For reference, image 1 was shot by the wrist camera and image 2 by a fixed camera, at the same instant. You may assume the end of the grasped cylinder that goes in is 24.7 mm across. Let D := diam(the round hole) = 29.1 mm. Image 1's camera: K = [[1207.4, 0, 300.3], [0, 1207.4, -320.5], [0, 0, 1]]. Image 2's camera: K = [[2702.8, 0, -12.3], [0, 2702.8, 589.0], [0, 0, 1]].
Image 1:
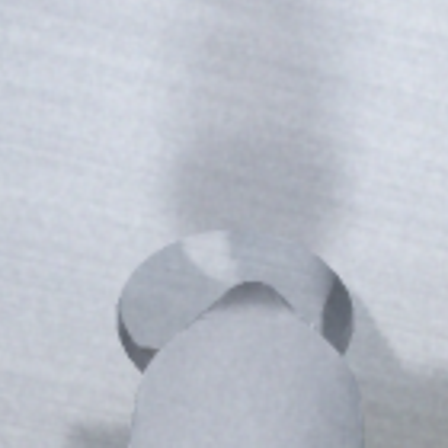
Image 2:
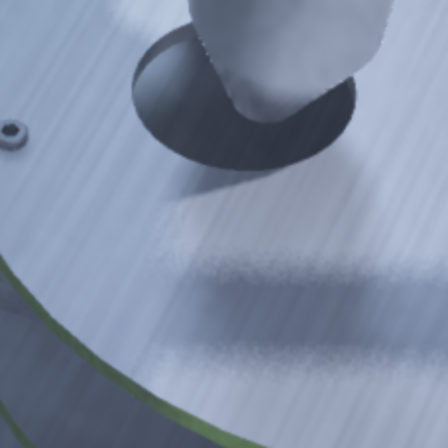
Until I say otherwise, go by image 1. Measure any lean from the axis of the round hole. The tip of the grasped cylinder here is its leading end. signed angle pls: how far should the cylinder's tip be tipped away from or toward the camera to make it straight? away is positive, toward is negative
-7.5°
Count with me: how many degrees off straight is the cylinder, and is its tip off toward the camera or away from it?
7.5 degrees, away from the camera.
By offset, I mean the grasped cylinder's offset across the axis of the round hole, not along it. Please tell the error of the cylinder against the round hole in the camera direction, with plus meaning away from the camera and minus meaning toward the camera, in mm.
-2.7 mm
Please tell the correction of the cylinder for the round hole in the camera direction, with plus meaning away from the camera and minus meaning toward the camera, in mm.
+2.7 mm
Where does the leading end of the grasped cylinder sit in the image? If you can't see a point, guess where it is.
[252, 310]
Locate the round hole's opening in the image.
[235, 321]
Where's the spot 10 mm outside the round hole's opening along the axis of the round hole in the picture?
[231, 396]
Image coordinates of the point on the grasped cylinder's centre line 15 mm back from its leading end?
[248, 412]
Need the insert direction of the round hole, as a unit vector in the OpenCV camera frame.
[-0.01, -0.36, 0.93]
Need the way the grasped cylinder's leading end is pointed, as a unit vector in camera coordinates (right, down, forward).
[-0.01, -0.23, 0.97]
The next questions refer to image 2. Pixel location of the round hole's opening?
[243, 90]
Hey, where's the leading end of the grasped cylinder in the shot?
[262, 99]
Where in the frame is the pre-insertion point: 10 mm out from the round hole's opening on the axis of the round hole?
[248, 32]
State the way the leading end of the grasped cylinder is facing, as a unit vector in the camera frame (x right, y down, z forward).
[-0.11, 0.57, 0.81]
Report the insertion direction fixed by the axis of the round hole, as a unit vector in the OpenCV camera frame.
[0.02, 0.59, 0.81]
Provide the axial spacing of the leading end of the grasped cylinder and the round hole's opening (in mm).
0.7 mm
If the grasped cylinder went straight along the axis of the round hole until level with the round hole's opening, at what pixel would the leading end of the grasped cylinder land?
[262, 103]
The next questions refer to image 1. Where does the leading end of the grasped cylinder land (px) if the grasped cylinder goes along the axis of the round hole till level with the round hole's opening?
[252, 305]
